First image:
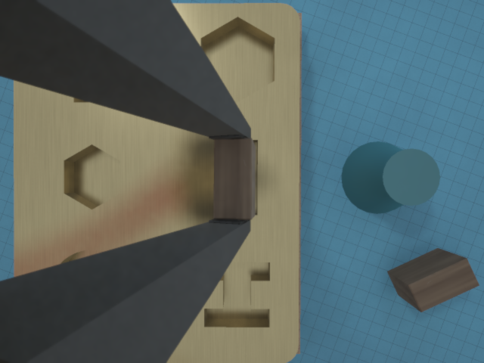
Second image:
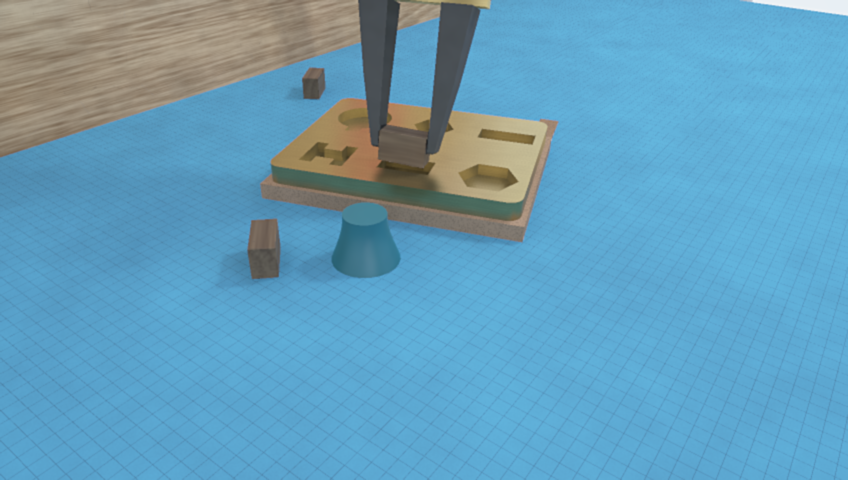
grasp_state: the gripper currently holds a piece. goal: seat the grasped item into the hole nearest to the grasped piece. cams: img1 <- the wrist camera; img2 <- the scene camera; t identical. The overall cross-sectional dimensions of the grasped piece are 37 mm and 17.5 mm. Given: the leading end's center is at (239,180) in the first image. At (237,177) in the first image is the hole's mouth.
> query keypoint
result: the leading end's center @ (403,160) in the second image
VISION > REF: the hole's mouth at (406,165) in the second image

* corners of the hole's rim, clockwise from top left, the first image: (217,139), (257,139), (257,215), (217,215)
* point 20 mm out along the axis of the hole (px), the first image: (236,177)
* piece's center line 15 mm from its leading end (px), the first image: (235,179)
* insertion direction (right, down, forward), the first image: [0.01, -0.01, 1.00]
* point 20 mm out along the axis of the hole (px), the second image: (406,141)
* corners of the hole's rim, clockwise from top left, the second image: (385,155), (435,162), (427,175), (376,167)
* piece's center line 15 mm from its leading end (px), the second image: (405,142)
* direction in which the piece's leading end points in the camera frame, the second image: [-0.10, 0.88, 0.46]
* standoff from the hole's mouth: 4.0 mm
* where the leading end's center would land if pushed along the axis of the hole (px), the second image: (403,165)
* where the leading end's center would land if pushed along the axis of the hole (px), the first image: (239,180)
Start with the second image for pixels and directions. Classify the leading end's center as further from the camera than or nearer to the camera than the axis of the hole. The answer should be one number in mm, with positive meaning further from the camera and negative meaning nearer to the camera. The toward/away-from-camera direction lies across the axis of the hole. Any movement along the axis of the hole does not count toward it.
-0.5
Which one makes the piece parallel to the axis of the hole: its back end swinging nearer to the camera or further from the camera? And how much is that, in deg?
nearer, 5°
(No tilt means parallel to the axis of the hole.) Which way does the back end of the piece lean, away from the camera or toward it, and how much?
Away from the camera, 5 degrees.
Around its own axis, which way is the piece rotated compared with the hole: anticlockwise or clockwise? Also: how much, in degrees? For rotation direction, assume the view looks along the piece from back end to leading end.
0°
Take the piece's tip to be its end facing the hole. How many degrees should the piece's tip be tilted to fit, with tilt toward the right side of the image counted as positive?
5°
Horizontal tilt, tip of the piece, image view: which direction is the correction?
Right
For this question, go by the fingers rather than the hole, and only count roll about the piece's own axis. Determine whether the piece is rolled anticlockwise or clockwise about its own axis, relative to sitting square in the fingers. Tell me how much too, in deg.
0°
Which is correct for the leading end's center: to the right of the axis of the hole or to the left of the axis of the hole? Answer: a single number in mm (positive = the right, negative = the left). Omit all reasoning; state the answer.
-2.2
